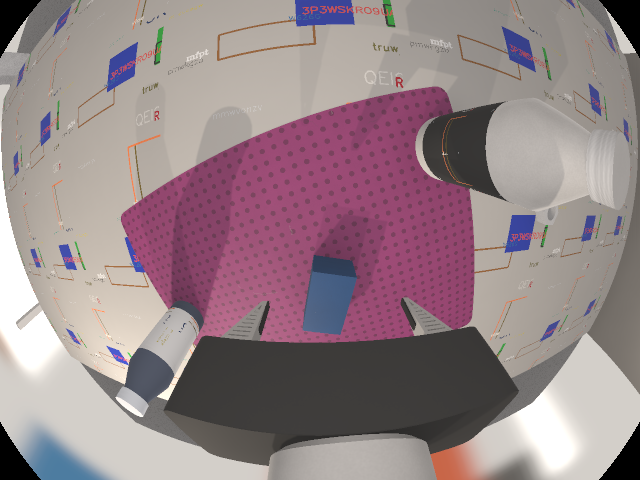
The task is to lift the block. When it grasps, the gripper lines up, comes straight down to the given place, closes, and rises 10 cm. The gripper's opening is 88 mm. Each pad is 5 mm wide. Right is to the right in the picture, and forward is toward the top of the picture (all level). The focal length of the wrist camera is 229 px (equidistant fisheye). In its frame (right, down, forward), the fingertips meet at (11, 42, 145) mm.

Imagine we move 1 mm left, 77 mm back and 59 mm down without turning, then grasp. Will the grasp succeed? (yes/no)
no

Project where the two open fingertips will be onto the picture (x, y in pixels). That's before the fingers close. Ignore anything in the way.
(287, 327) and (370, 326)
